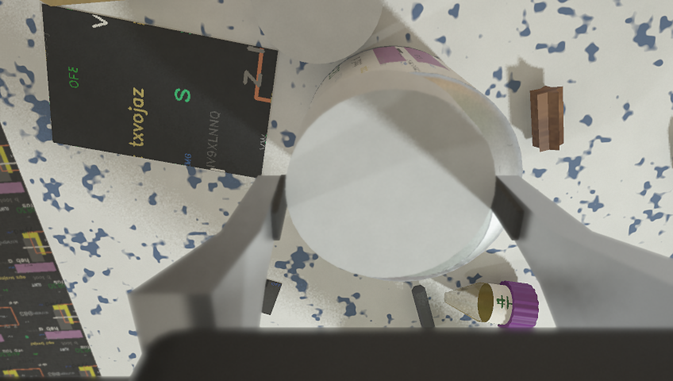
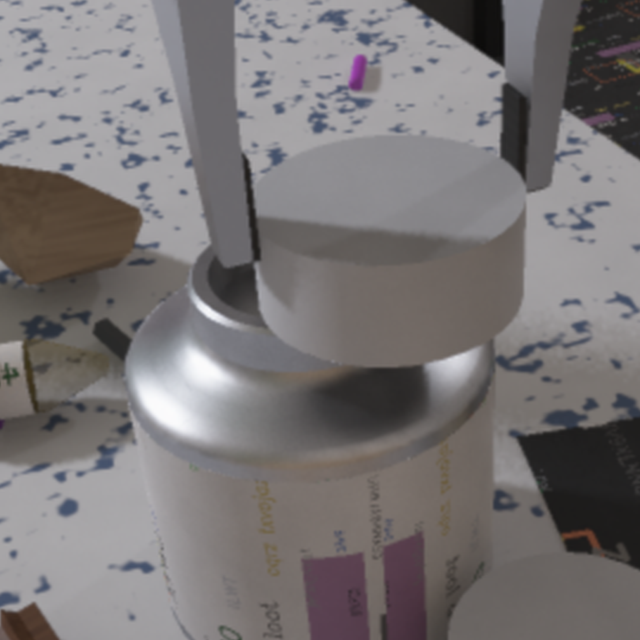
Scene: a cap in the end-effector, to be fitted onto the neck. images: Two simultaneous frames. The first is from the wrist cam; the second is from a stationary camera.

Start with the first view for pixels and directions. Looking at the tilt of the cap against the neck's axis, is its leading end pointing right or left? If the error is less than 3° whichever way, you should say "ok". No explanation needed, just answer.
ok
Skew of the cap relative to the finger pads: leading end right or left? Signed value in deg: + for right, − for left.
1
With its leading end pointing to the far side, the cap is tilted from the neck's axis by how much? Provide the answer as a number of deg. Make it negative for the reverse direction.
-1
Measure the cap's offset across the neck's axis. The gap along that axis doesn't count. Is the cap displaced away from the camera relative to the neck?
No
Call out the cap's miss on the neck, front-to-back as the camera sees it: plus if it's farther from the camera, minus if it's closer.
-24.1 mm
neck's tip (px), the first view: (417, 217)
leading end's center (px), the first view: (382, 160)
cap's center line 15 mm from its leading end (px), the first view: (387, 180)
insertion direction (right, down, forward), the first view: [0.00, -0.43, 0.90]
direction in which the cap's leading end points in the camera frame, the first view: [0.01, -0.44, 0.90]
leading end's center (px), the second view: (390, 292)
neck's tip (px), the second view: (300, 266)
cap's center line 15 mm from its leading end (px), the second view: (387, 229)
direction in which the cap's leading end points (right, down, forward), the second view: [0.06, 0.80, 0.60]
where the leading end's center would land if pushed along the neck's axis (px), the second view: (390, 299)
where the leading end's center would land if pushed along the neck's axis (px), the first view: (382, 157)
